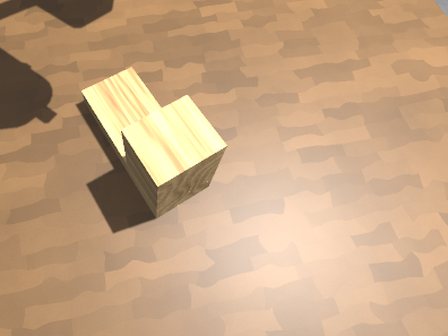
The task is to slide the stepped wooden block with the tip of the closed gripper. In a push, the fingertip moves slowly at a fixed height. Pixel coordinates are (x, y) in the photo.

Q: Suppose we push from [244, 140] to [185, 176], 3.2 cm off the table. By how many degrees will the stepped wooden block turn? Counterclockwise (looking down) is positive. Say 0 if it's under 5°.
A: -23
